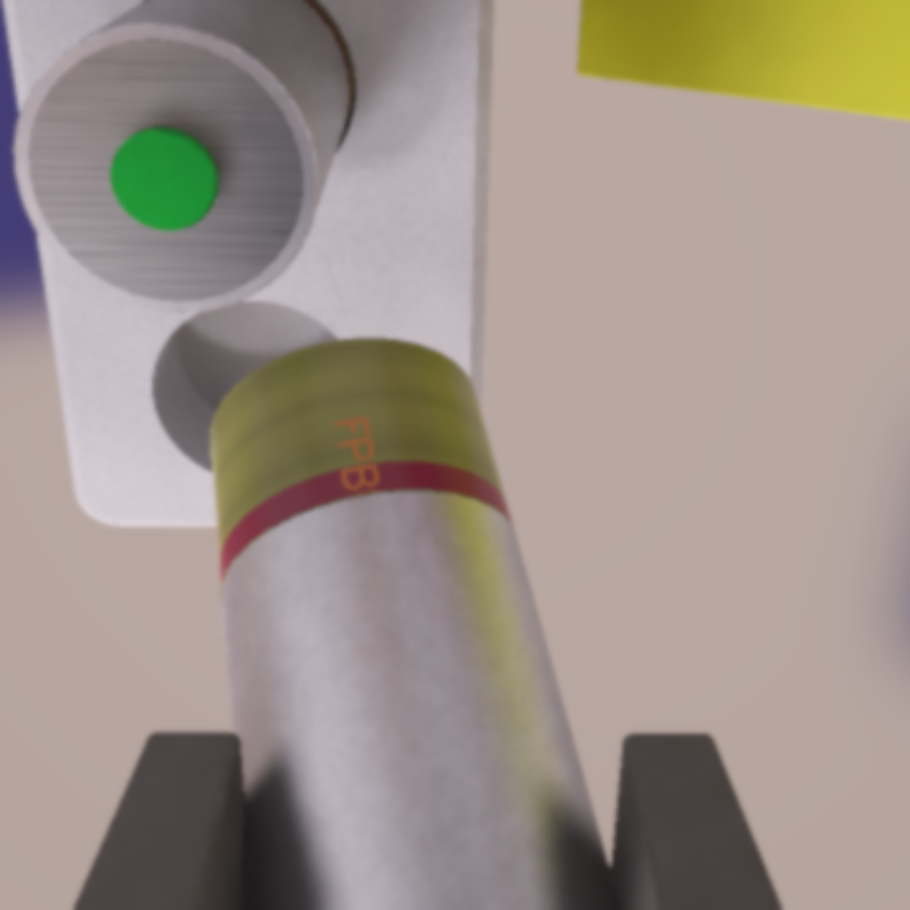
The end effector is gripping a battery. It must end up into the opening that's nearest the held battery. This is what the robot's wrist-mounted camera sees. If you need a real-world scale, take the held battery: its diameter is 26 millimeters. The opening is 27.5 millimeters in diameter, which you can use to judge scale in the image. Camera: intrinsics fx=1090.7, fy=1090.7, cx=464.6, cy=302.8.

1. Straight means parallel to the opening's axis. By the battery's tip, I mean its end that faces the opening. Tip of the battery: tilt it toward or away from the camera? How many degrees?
Away, 20°

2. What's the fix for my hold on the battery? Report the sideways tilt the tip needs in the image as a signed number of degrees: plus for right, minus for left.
17°

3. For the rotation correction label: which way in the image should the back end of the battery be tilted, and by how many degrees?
Left, 17°

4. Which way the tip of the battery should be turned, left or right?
It should be turned to the right.

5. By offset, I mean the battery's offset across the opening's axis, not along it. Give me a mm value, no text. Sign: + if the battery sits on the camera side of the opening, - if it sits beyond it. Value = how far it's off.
18.7

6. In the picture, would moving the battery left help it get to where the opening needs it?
Yes
